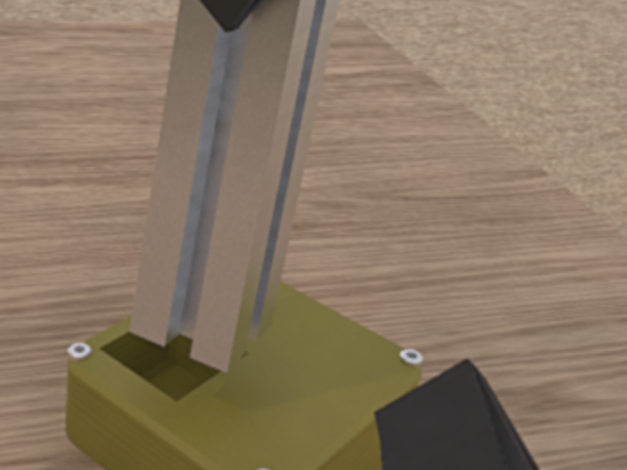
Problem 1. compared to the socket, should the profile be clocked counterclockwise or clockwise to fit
clockwise
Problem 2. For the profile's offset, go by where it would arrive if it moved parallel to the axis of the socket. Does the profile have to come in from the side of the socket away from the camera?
No
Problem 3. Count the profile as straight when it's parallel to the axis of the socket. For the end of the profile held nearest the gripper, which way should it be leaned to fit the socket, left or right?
left
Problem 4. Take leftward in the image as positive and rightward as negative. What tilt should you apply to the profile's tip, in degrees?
-4°
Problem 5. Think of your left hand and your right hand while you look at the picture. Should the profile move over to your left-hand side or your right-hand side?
It should move over to the left-hand side.
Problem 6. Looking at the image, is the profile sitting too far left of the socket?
No
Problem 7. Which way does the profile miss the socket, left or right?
right
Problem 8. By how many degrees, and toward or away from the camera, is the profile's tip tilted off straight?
5 degrees, toward the camera.
